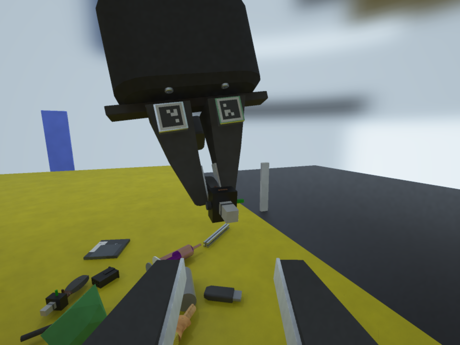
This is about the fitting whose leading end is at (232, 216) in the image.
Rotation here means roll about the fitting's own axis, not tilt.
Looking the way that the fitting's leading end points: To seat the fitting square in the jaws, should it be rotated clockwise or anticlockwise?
Clockwise
